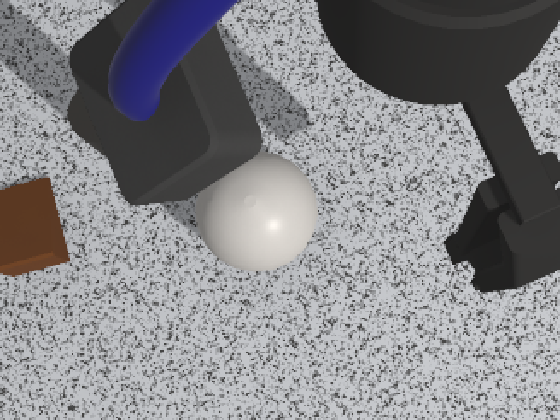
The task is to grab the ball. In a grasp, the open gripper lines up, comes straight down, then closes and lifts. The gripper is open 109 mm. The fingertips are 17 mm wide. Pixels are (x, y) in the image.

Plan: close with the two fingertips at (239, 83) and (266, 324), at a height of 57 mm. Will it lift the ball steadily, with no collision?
No
